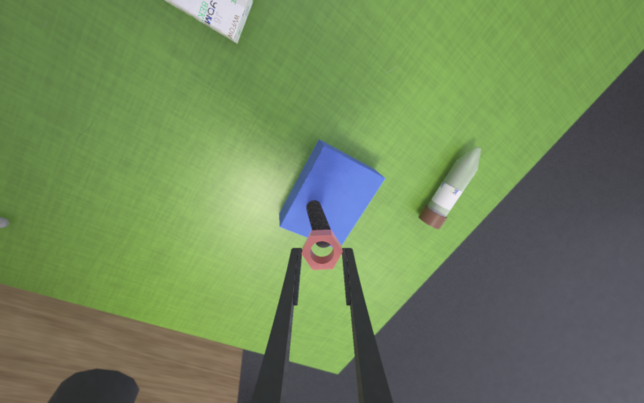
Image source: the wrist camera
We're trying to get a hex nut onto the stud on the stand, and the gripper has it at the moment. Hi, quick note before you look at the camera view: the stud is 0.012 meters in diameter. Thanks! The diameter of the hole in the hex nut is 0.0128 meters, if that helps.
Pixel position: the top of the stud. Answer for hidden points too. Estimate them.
(324, 240)

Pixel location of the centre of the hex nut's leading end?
(322, 246)

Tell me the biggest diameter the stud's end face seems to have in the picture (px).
19 px

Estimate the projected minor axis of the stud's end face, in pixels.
16 px

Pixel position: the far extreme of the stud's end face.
(327, 247)

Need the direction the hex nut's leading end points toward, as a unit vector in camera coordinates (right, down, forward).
[0.00, -0.18, 0.98]

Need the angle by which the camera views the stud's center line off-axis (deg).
35°

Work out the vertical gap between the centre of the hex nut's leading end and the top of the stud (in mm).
7.1 mm

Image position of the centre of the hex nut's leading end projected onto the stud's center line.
(326, 246)

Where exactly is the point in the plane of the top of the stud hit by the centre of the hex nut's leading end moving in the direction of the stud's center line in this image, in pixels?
(319, 239)

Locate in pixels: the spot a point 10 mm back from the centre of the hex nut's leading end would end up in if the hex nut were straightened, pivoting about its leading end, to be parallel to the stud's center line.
(325, 256)

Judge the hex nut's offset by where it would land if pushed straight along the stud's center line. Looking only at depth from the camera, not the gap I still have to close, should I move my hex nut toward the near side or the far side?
Toward the far side.

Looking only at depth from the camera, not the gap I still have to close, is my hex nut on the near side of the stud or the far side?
It's on the near side.

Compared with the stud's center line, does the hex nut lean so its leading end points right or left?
right

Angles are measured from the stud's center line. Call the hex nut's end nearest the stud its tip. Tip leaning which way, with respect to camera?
Away from the camera.

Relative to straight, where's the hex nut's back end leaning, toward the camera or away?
It's leaning toward the camera.
